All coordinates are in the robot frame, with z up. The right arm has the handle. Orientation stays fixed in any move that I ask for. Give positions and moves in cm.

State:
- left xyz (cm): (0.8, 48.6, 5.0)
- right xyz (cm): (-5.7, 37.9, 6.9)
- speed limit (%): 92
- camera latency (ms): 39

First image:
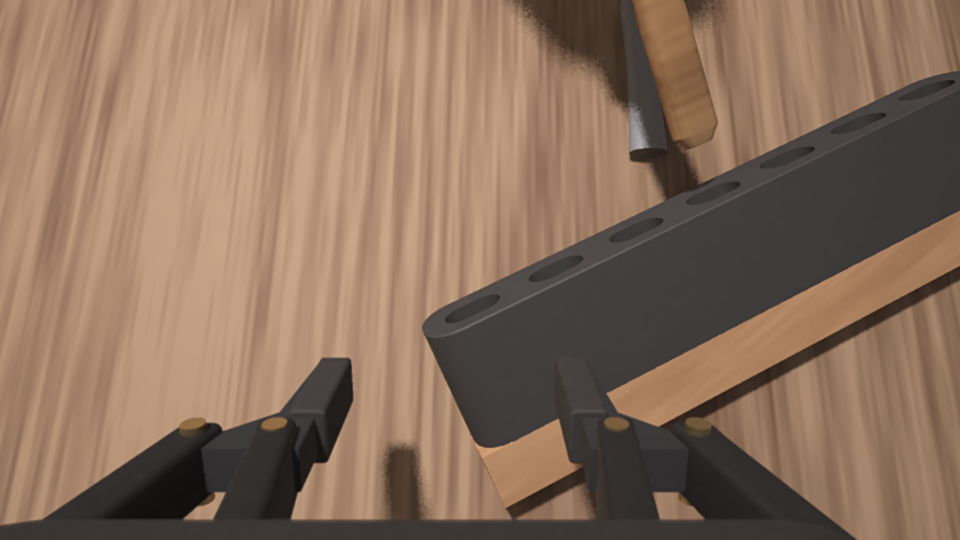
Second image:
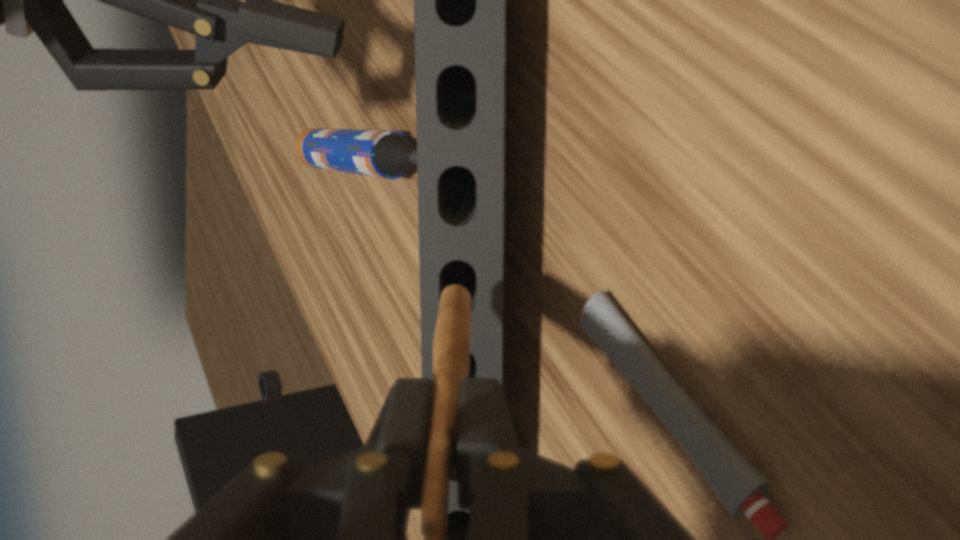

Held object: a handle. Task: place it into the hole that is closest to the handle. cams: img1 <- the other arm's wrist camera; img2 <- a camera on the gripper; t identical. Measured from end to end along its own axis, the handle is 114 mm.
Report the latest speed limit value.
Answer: 92%
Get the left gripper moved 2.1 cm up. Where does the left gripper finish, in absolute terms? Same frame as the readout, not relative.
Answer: (0.8, 48.6, 7.1)
